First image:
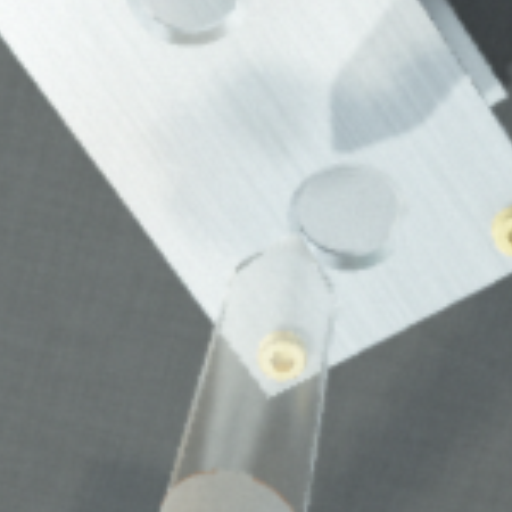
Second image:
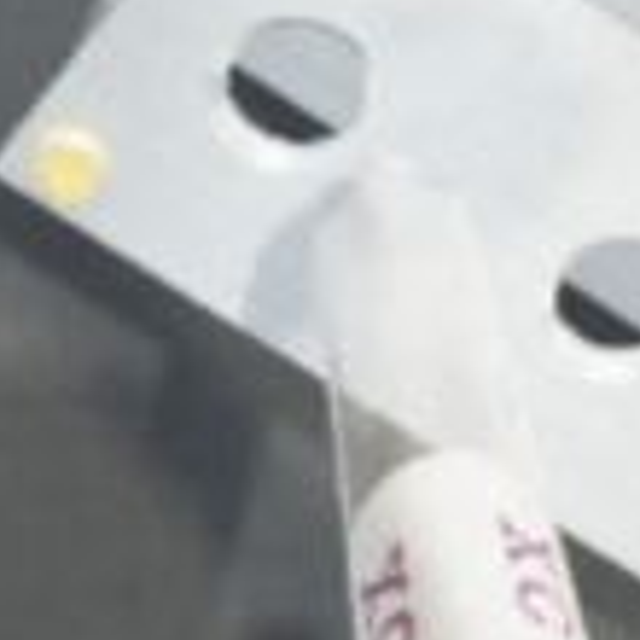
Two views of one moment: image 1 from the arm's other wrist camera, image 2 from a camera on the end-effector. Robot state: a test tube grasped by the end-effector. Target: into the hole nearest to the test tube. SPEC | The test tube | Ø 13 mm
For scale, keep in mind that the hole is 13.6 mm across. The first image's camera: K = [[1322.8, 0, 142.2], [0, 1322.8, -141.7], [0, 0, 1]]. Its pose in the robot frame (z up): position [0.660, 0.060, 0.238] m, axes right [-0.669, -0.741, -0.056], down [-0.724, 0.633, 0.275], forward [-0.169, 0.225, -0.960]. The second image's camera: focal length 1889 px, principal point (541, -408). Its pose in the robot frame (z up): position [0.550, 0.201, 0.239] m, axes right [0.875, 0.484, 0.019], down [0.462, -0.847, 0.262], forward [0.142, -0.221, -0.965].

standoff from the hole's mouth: 12.3 mm

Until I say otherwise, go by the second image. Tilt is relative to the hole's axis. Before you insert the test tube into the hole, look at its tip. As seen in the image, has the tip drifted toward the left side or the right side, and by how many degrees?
The left side, 8 degrees

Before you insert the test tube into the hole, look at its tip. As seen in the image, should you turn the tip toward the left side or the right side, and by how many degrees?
The right side, 8 degrees
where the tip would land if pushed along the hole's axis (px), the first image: (288, 194)

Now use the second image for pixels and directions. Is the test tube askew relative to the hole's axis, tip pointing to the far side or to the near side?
far side

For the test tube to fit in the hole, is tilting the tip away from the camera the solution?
No
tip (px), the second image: (379, 171)
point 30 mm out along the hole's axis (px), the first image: (373, 360)
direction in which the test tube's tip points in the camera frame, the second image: [-0.18, -0.20, 0.96]
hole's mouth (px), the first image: (348, 217)
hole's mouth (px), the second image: (294, 95)
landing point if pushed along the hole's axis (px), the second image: (387, 98)
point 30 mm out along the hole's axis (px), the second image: (253, 293)
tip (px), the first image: (293, 245)
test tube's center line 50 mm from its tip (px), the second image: (456, 568)

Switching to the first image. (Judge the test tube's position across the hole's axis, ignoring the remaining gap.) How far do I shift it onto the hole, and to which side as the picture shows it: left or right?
7.6 mm to the right
